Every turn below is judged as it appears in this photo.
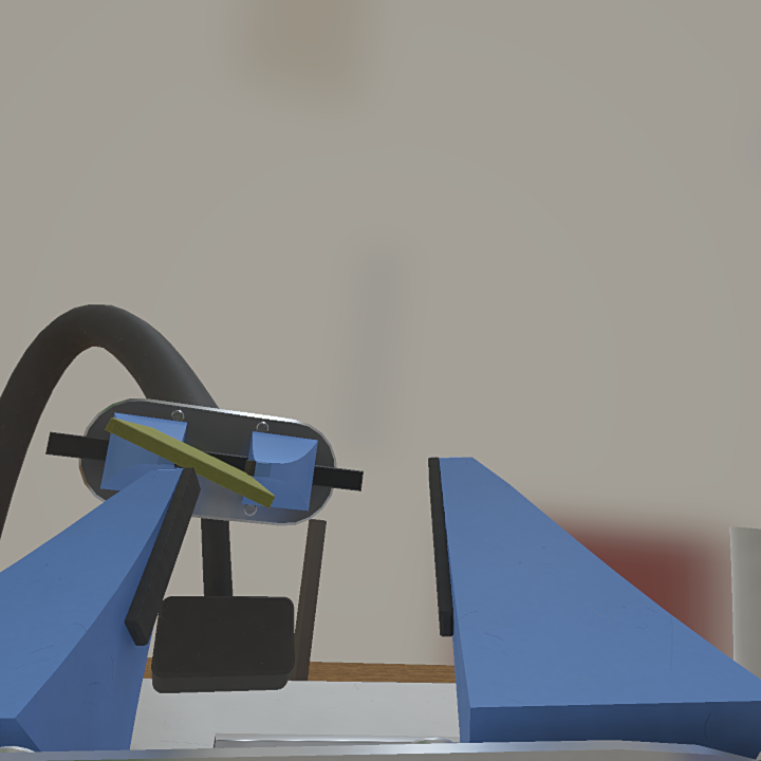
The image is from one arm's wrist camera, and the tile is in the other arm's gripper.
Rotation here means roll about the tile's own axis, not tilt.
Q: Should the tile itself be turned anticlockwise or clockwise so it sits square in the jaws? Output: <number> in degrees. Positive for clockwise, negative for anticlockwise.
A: -19

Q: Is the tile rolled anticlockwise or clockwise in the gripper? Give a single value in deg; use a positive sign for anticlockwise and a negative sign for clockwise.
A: -19
